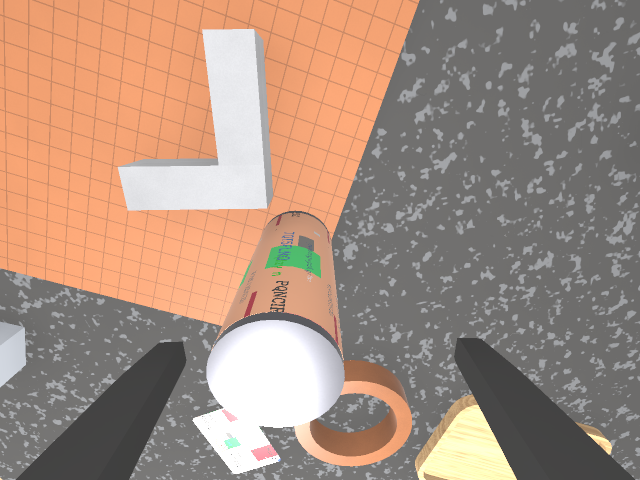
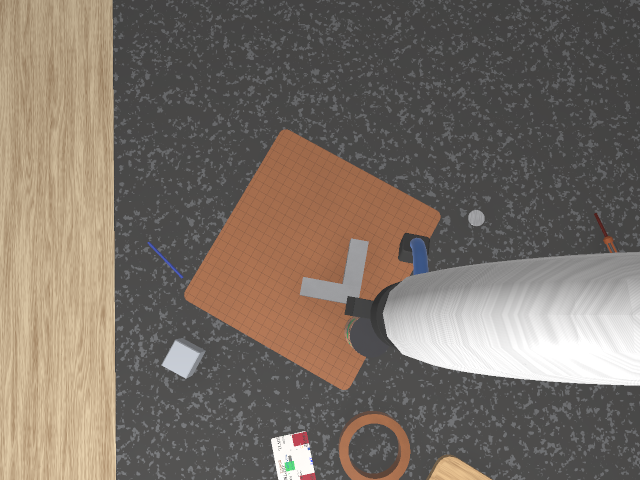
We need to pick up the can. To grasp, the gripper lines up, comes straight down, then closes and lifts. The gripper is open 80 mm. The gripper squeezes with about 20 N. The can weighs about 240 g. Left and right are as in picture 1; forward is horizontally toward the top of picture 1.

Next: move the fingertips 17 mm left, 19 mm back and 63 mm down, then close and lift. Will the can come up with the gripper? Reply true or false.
true
